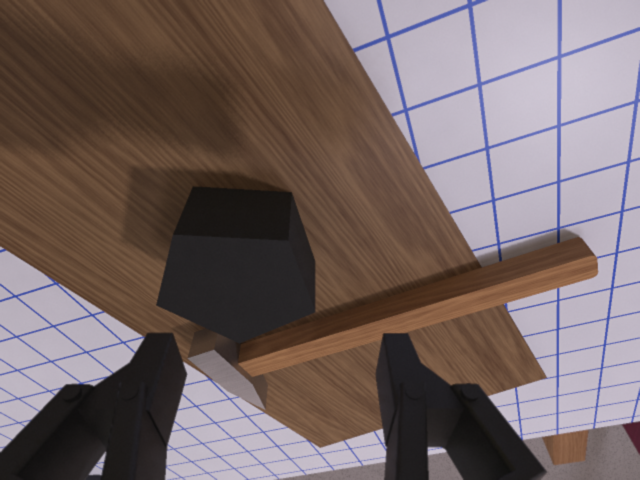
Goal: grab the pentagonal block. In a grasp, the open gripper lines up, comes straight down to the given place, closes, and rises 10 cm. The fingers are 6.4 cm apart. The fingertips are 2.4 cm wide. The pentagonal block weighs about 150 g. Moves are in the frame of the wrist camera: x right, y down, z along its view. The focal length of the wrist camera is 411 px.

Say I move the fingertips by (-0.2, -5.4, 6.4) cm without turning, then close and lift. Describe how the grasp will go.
A finger hits the pentagonal block on the way in.
